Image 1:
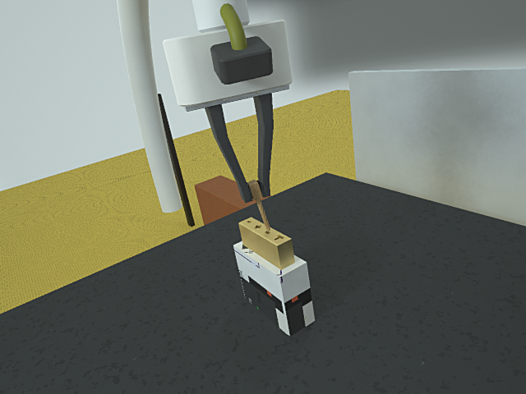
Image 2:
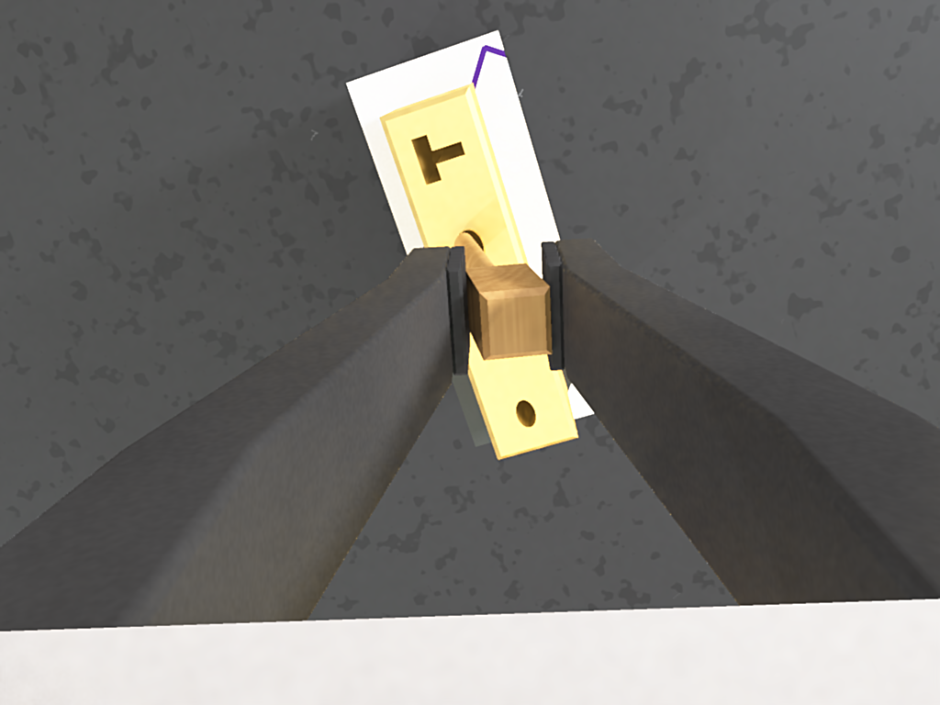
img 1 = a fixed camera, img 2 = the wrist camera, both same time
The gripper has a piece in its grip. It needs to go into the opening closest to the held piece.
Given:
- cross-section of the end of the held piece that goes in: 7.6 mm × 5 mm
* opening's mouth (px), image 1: (267, 232)
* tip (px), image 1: (268, 229)
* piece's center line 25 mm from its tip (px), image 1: (262, 212)
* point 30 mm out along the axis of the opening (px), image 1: (263, 210)
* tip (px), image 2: (464, 249)
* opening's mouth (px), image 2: (471, 247)
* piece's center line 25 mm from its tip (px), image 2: (479, 271)
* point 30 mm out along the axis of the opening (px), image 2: (467, 279)
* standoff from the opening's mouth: 3.8 mm
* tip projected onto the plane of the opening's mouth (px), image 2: (465, 246)
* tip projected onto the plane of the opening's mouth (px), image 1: (268, 232)
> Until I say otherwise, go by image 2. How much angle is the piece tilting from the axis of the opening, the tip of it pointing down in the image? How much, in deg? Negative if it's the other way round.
2
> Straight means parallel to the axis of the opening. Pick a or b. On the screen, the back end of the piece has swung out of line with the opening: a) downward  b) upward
b
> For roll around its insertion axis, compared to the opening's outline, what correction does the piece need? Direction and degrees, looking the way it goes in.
Counterclockwise 15°
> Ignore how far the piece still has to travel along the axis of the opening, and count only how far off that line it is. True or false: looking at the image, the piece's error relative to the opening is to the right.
False
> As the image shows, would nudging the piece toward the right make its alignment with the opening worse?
No
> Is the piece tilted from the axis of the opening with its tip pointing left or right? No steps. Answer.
left
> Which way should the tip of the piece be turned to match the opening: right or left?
Right
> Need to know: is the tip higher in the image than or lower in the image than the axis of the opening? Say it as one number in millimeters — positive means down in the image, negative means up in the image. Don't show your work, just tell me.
-0.3
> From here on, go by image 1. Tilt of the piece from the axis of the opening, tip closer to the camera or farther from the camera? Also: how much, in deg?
4° farther
